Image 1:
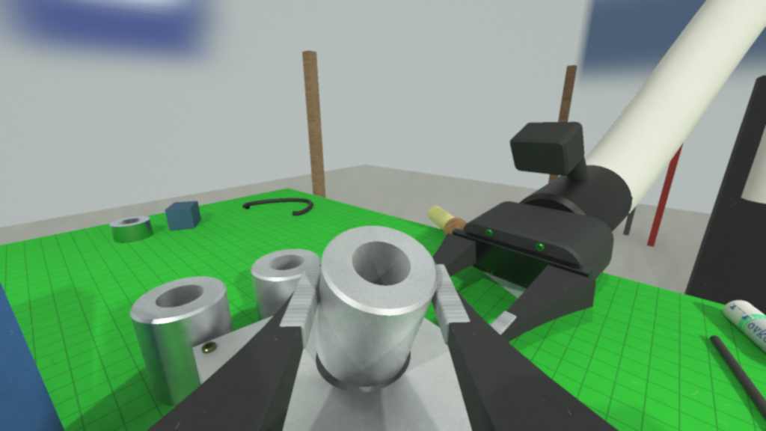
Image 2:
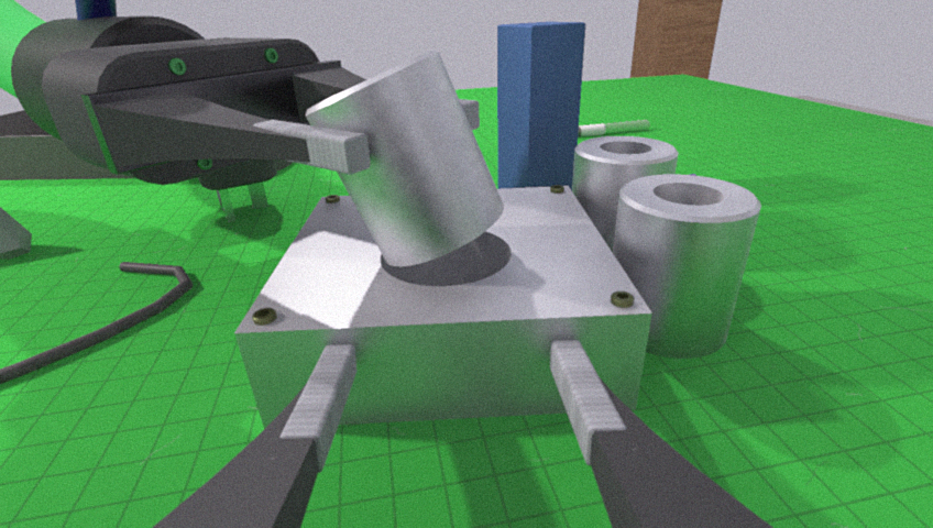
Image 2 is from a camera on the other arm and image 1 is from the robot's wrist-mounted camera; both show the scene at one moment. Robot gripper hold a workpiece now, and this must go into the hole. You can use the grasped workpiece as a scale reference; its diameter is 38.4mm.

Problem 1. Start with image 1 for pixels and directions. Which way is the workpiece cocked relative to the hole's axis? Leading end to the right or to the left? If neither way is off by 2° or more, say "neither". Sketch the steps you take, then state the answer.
Leading end at (363, 338)
30 mm back along its center line: (374, 292)
If it were straight, that would be at (361, 273)
The difference has a component of 11.9 px to the right
At about 2.71 px/mm, that's 11.9 / 2.71 = 4.4 mm
Its top leans asin(4.4 / 30) = 8° that way, so its leading end points to the left
=> Left

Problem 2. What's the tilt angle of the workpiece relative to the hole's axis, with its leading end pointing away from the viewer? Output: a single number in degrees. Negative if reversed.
20
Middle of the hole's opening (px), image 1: (363, 352)
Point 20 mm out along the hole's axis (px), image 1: (362, 311)
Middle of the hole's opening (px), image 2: (445, 253)
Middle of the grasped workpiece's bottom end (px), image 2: (443, 230)
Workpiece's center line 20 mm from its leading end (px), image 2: (414, 169)
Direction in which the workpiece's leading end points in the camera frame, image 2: [0.40, 0.84, 0.37]
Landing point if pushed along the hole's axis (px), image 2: (445, 252)
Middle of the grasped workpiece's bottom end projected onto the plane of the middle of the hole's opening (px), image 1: (363, 353)
